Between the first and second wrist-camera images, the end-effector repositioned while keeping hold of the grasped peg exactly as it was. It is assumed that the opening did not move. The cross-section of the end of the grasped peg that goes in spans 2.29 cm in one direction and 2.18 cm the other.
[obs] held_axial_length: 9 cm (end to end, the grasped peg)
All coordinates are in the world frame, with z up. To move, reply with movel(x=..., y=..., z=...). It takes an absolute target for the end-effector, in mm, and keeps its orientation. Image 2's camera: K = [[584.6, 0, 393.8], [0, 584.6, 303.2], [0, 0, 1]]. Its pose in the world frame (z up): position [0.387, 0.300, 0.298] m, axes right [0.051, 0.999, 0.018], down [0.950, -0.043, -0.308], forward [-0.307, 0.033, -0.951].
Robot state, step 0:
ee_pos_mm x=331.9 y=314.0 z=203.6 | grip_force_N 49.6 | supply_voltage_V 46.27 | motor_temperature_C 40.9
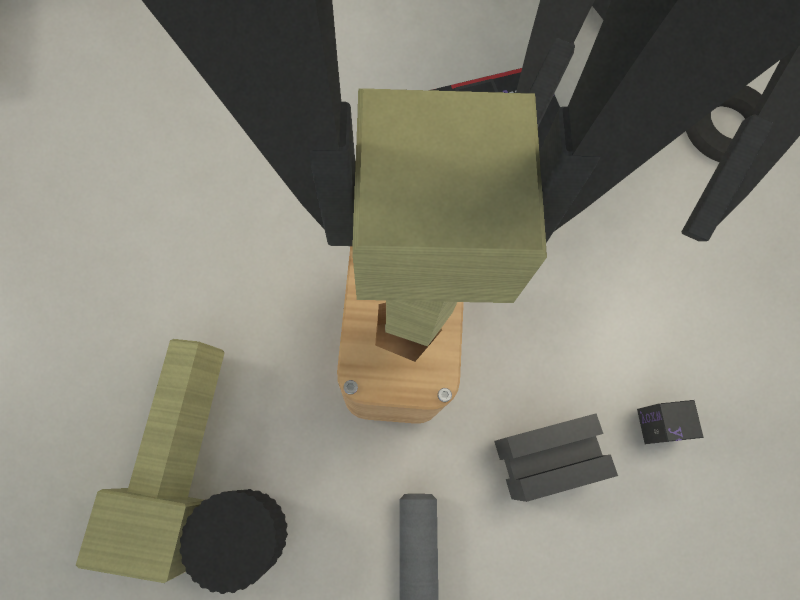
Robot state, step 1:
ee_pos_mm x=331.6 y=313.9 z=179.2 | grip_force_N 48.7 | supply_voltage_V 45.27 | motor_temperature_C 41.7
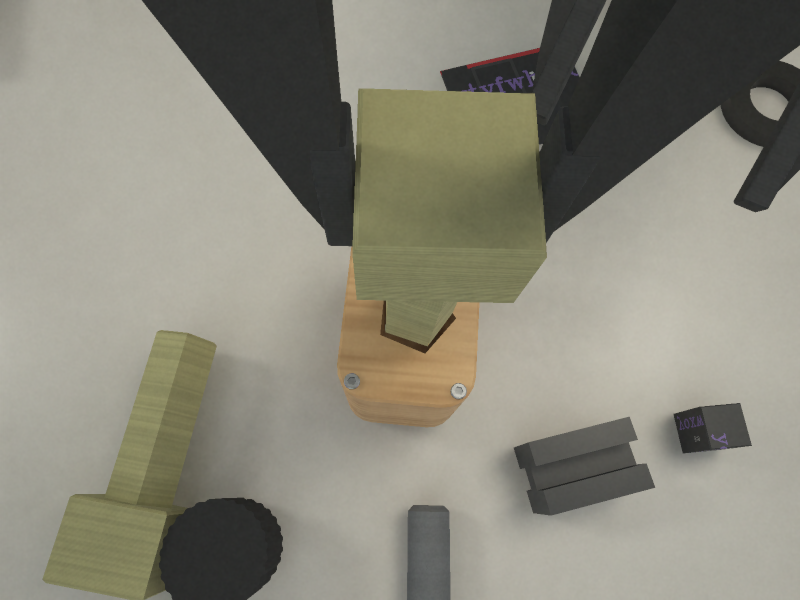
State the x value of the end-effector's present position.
331.6 mm
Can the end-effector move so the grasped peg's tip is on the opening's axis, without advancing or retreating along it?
movel(x=331.8, y=313.9, z=179.2)
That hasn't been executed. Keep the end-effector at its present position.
movel(x=331.6, y=313.9, z=179.2)
